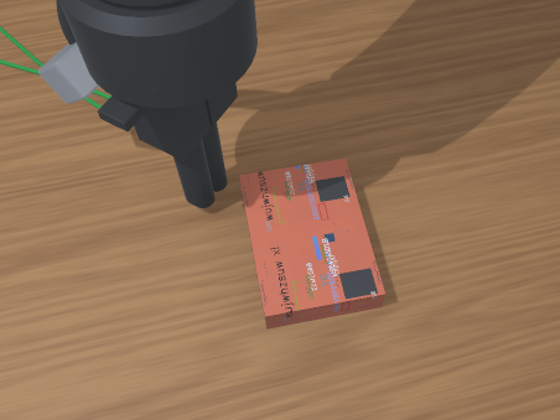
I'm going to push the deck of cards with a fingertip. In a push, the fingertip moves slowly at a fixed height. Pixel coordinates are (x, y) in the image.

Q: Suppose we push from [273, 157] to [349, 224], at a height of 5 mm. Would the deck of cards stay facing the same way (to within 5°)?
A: No.
